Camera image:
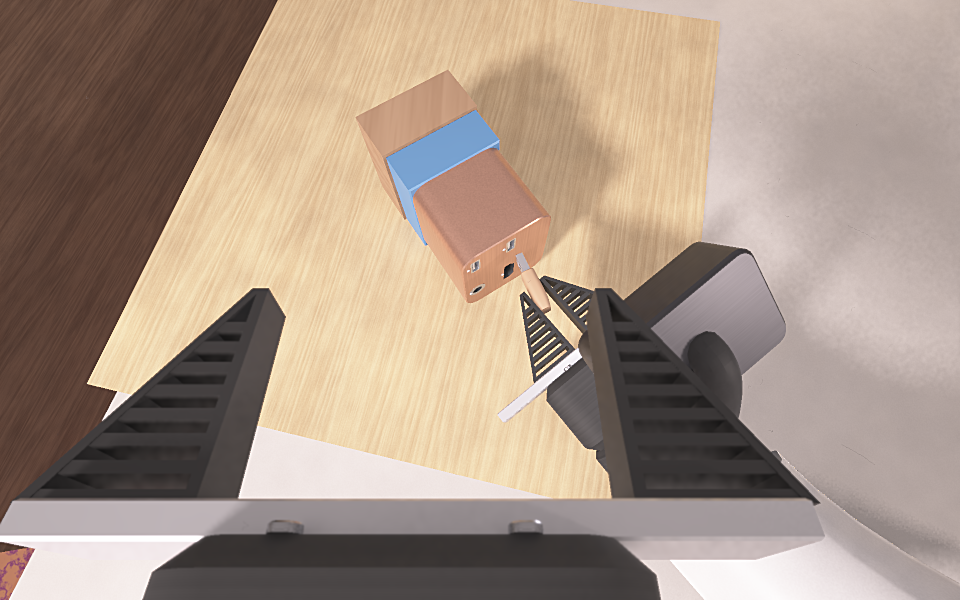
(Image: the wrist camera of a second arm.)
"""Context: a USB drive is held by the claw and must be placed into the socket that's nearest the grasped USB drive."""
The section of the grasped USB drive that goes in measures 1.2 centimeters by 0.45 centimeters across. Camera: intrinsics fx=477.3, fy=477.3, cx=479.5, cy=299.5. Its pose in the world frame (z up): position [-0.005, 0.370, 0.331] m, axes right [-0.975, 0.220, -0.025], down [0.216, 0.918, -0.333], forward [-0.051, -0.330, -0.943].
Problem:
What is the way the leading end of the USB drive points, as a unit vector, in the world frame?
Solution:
[0.17, -0.98, -0.02]
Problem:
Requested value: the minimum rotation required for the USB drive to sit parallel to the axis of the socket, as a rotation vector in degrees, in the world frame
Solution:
[-1, 0, 10]
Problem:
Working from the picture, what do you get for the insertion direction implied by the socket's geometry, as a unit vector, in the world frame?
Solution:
[0.34, -0.94, 0.00]
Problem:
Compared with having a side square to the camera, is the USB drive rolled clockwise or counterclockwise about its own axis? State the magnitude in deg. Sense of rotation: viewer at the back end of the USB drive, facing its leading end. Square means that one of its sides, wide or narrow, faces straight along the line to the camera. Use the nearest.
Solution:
6° clockwise
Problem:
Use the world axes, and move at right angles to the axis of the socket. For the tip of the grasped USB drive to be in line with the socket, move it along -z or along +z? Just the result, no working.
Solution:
+z
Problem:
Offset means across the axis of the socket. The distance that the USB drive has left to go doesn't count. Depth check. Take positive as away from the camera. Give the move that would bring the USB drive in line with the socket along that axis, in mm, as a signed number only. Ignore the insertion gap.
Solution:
-3.5
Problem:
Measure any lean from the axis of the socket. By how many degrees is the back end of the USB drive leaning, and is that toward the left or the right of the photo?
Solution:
9°, toward the left.
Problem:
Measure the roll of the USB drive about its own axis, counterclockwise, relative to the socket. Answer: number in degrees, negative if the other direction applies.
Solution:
7
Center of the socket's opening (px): (510, 245)
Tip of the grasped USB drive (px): (519, 257)
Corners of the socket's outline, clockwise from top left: (508, 242), (514, 238), (513, 247), (507, 251)
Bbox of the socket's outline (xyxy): [507, 238, 514, 251]
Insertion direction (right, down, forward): [-0.54, -0.79, 0.29]
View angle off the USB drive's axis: 68°
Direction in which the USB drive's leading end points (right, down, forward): [-0.38, -0.86, 0.33]
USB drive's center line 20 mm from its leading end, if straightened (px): (538, 282)
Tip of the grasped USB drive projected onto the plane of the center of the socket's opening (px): (511, 247)
